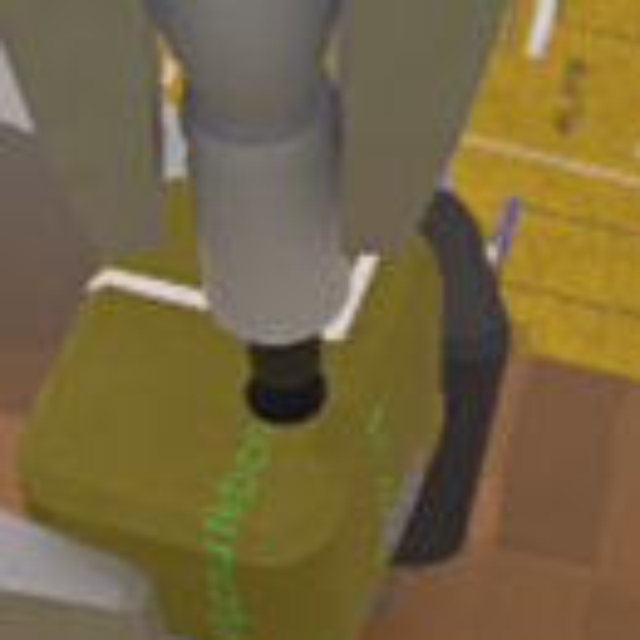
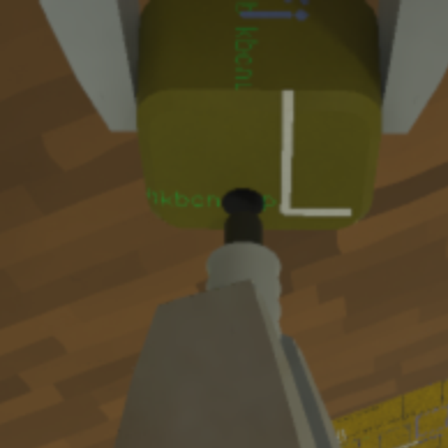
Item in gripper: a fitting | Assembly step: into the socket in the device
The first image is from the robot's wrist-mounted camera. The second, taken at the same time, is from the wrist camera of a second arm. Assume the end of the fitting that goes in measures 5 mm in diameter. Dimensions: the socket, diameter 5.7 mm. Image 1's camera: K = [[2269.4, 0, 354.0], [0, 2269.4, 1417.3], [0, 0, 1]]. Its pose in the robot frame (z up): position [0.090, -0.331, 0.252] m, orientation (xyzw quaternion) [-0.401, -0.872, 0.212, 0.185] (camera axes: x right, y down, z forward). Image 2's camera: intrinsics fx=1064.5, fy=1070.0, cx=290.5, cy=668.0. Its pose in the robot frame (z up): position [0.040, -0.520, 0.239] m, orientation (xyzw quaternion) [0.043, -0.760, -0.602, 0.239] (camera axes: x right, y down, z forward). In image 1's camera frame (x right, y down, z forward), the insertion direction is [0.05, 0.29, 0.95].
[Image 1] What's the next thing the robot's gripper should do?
It's lined up and straight, so slide it straight in.
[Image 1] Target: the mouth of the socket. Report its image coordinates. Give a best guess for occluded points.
[286, 391]
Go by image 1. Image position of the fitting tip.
[286, 359]
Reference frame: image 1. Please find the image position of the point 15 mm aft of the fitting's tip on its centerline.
[266, 176]
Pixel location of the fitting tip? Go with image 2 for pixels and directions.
[243, 223]
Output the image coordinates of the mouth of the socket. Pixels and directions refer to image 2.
[243, 203]
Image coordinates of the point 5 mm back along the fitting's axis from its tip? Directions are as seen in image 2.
[243, 256]
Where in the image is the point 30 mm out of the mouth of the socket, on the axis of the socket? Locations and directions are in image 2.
[243, 408]
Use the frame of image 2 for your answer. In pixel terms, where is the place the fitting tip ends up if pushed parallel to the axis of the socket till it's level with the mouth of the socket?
[243, 204]
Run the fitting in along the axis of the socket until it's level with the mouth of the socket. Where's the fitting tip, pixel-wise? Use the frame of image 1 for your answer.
[289, 392]
